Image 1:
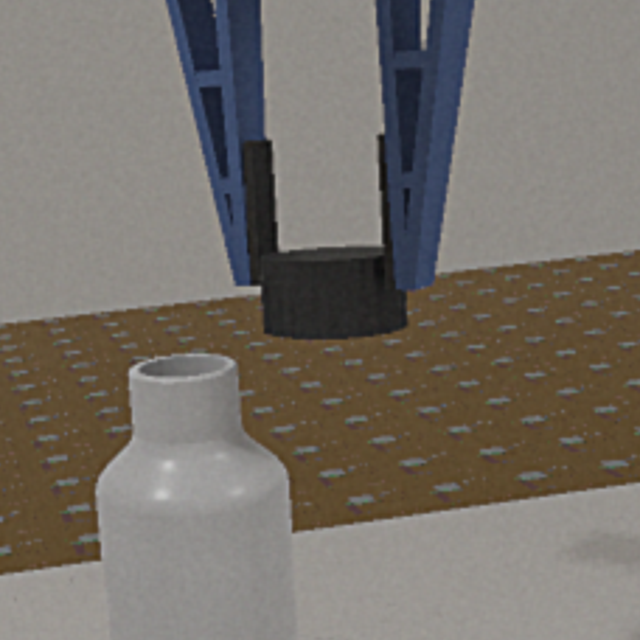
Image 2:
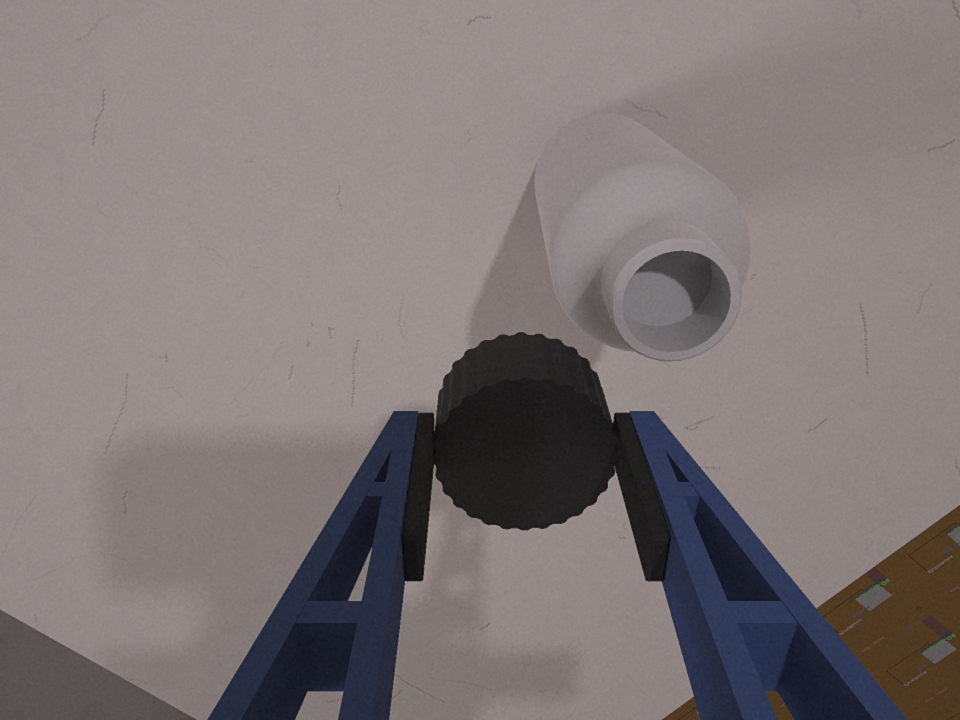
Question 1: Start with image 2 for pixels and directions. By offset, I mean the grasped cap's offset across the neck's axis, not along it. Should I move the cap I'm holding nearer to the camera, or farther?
I should move it nearer.

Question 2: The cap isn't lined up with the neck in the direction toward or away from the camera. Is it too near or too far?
Too far

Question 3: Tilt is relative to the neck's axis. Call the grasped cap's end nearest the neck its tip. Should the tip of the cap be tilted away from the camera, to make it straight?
Yes

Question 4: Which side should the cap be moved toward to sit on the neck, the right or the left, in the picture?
right
